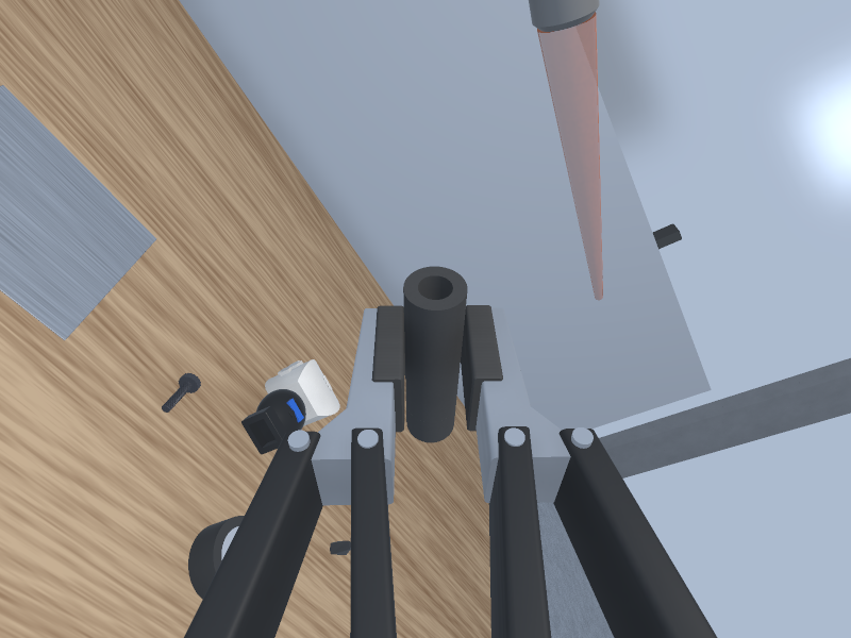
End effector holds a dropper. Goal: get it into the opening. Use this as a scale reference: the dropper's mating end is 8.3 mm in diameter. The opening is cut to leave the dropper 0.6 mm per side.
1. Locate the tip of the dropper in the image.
[599, 297]

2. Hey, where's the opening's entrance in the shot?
[435, 287]

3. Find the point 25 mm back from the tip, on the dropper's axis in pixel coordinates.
[586, 191]

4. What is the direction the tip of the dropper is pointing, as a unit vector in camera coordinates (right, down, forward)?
[0.30, 0.73, 0.62]

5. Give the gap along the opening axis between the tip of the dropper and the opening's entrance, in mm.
22

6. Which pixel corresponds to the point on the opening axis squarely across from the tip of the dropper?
[437, 220]

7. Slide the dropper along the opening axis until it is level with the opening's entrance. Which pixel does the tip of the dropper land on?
[575, 363]

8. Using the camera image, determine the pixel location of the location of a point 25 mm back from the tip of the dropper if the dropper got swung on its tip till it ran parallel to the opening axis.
[636, 193]

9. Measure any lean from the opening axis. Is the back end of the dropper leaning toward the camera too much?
No

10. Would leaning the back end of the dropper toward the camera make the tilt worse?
No

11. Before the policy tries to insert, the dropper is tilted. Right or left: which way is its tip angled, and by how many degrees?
Right, 19 degrees

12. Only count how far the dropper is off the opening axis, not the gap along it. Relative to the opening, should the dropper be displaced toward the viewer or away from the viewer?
Away from the viewer

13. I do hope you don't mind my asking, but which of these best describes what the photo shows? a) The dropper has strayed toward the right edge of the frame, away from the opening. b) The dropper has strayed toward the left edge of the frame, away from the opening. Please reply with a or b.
a
